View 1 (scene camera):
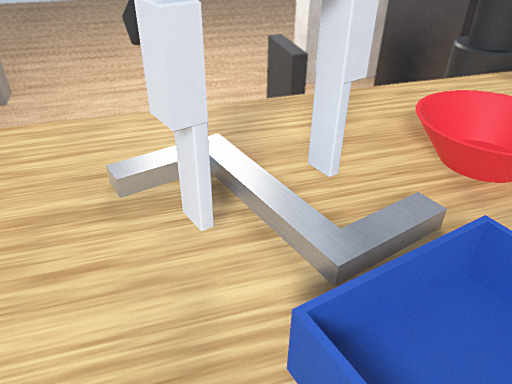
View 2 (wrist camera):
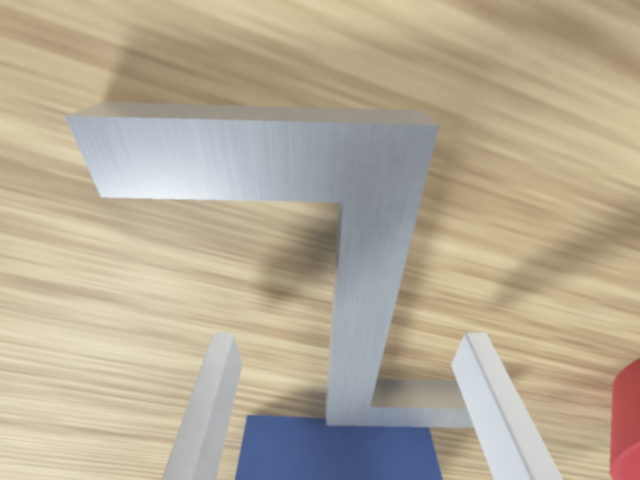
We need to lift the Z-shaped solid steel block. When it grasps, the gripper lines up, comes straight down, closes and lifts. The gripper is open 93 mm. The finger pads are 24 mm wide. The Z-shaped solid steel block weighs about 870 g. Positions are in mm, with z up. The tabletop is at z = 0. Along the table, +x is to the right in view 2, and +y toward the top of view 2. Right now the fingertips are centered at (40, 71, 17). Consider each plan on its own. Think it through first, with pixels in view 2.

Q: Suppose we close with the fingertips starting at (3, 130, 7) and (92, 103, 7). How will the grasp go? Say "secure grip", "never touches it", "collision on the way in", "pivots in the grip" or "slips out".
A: Open fingertips: (248, 220) and (484, 279)
Their height above the table: 7 mm
Way in: a finger hits the Z-shaped solid steel block at (222, 198).
Answer: collision on the way in

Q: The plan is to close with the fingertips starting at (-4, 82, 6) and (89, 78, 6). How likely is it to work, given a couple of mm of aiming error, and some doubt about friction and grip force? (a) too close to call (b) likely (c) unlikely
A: Open fingertips: (247, 311) and (458, 319)
Their height above the table: 6 mm
Way in: clear.
The fingers overlap it by 9 mm from their tips.
Width at the pads: 22 mm
Once gripped, the pads press on it head-on.
Weight: about 870 g
Center of mass: (358, 319), 1 mm horizontally from the middle of where it's gripped
The pads can hold that.
Answer: b

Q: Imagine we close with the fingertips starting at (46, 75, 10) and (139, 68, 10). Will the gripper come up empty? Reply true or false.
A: Open fingertips: (362, 329) and (565, 340)
Their height above the table: 10 mm
Way in: a finger hits the Z-shaped solid steel block at (343, 355).
Answer: true
